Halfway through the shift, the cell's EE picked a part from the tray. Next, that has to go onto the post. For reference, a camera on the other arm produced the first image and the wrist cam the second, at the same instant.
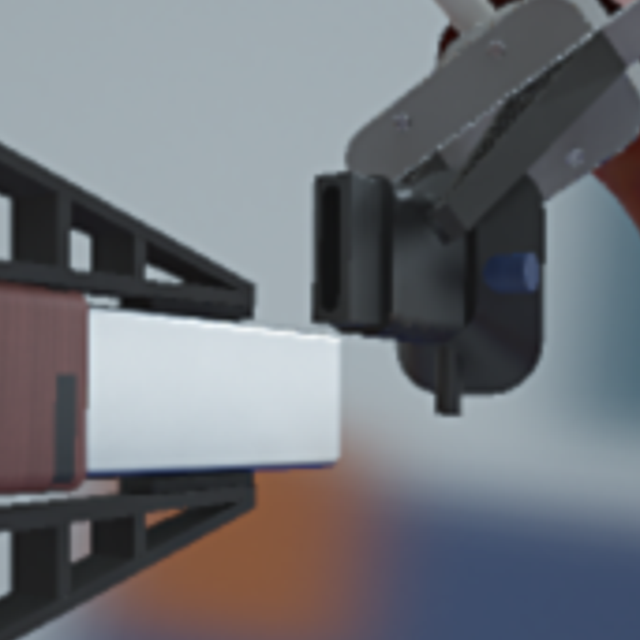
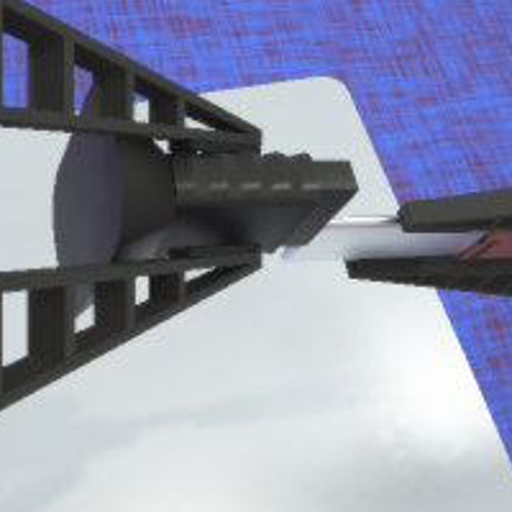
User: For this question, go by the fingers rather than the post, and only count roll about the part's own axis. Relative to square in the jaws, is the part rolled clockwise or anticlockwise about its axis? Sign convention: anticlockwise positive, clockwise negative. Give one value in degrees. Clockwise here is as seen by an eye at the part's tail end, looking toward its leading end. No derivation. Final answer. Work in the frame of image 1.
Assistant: 30.2
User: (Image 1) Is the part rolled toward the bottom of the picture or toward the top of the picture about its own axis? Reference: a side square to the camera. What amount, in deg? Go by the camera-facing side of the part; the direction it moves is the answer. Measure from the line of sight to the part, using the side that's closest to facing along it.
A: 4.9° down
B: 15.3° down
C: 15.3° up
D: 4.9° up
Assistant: C
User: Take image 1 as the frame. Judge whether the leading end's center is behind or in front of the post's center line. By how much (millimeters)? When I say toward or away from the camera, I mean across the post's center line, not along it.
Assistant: Behind, 9.2 mm
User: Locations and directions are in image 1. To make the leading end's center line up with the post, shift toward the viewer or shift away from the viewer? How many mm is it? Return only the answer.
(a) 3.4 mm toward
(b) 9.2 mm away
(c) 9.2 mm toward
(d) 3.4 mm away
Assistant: c
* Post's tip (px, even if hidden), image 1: (331, 400)
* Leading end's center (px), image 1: (330, 247)
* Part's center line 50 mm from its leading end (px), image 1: (449, 276)
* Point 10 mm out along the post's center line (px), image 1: (360, 402)
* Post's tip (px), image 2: (296, 240)
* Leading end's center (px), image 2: (327, 205)
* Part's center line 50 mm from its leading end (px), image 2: (127, 206)
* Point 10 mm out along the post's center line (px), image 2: (264, 241)
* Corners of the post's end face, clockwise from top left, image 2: (312, 218), (314, 225), (281, 260), (279, 254)
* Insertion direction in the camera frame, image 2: [0.88, 0.00, 0.47]
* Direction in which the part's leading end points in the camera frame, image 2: [0.88, 0.00, 0.47]
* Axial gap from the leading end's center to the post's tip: 7.0 mm
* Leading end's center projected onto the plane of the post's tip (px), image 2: (351, 205)
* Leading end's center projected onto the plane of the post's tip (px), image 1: (310, 242)
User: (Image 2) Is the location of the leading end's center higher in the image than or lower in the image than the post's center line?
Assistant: Higher
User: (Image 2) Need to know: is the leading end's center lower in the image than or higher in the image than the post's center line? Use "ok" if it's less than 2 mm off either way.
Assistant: Higher
